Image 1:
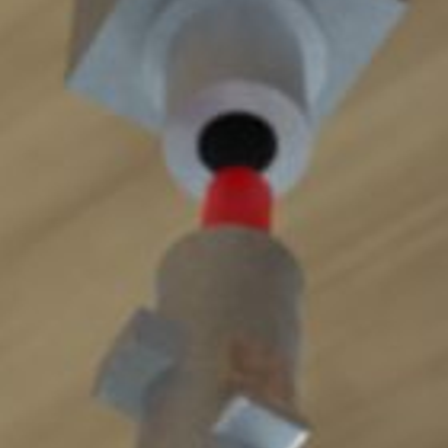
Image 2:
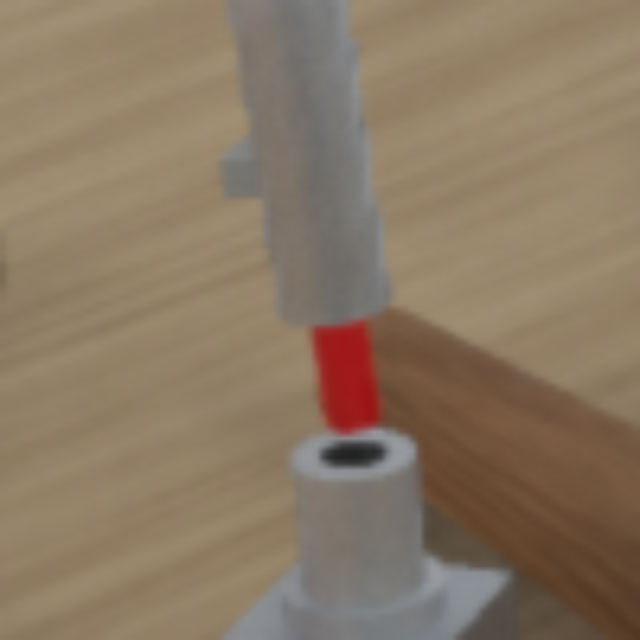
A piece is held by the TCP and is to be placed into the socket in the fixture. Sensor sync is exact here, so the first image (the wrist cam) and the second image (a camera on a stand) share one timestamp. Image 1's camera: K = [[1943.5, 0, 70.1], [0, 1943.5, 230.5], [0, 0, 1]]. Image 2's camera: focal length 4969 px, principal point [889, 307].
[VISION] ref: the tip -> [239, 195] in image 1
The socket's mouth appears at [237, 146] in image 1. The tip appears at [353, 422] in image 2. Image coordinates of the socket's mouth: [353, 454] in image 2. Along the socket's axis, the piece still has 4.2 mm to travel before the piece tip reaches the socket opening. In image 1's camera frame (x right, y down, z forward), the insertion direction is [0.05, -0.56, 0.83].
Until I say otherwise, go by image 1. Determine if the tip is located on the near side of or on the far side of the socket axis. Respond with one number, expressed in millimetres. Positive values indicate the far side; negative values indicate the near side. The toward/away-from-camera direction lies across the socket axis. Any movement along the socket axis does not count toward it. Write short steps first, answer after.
Image 1: tip at [239, 195], socket at [237, 146]
Image 2: tip at [353, 422], socket at [353, 454]
Let g be the gap along the axis, d the offset away from image 1's camera, and s the offset to the right in image 1
s ≈ 0.0 mm
In image 1 it looks 3.9 mm out along the axis: 0.53 g + 0.85 d = 3.9
In image 2 it looks 3.0 mm out along the axis: 0.91 g - 0.4 d + 0.05 s = 3.0
Solving: g = 4.2 mm, d = 2.0 mm
So: +2.0

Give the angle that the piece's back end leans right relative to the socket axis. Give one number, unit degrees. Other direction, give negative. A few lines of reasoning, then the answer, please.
Tip at [239, 195]
20 mm back along its center line: [224, 348]
If it were straight, that would be at [245, 349]
The difference has a component of 21.0 px left
At about 14.12 px/mm, that's 21.0 / 14.12 = 1.5 mm
Its back end leans asin(1.5 / 20) = 4° that way, so its tip points right
So: -4
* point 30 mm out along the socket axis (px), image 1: [246, 378]
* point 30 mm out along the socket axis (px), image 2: [331, 161]
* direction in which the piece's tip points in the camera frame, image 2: [0.10, 0.91, 0.40]
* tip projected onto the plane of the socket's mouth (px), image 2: [356, 462]
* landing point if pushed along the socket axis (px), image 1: [237, 167]

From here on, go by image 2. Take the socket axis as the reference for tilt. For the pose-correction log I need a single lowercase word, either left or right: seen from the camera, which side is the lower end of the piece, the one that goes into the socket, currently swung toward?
right
